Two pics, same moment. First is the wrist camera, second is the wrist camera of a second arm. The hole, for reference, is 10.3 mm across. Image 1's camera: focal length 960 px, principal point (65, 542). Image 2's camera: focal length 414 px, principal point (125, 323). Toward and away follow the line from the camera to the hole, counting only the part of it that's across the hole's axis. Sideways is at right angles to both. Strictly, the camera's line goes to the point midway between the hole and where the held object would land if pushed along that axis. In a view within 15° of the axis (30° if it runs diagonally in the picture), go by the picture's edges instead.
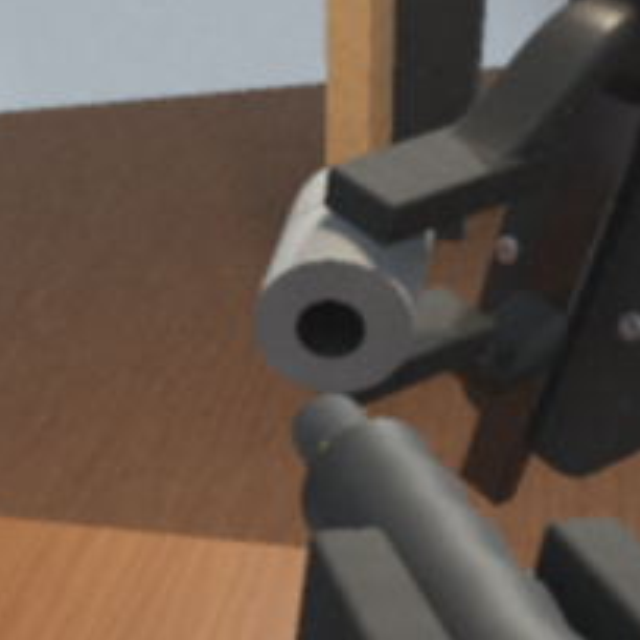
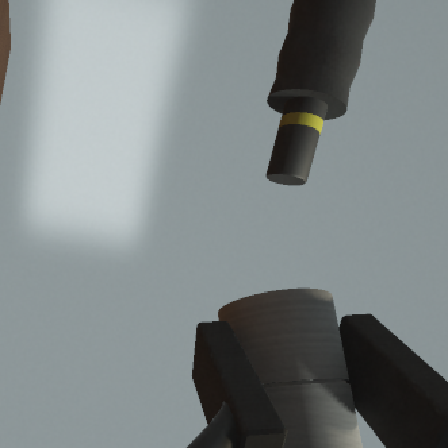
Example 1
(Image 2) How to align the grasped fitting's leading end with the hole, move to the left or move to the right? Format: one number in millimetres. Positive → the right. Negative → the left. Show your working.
Tip at (285, 180), hole at (272, 306)
Gap along the axis ≈ 28.8 mm
Pushed straight in, it lands at (307, 300)
Its miss has a component of 35.3 px to the right
Scale that way ≈ 5.07 px/mm
Offset = 35.3 / 5.07 = 7.0 mm
So: -7.0

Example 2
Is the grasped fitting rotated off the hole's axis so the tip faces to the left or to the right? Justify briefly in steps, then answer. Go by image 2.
Tip at (285, 180)
30 mm back along its center line: (324, 39)
If it were straight, that would be at (266, 72)
The difference has a component of 60.2 px to the right
At about 4.93 px/mm, that's 60.2 / 4.93 = 12.2 mm
Its back end leans asin(12.2 / 30) = 24° that way, so its tip points to the left
So: Left

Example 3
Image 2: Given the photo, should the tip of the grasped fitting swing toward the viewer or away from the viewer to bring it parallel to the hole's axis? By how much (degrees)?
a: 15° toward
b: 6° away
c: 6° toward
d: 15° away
a

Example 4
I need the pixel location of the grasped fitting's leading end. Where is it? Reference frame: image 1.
(325, 425)

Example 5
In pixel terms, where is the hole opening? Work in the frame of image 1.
(330, 329)

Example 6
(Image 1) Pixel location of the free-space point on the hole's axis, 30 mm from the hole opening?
(290, 463)

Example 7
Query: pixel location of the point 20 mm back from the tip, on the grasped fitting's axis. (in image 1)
(377, 507)

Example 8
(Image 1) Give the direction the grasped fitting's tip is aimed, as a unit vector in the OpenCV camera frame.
[-0.05, -0.54, 0.84]

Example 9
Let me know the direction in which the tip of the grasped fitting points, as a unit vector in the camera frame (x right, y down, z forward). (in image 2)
[-0.22, 0.96, 0.14]

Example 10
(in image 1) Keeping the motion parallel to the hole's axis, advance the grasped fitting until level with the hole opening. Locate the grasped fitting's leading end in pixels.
(360, 297)

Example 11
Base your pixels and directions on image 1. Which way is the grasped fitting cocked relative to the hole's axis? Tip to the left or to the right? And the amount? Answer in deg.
22° left

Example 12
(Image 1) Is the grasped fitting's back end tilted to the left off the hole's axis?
No
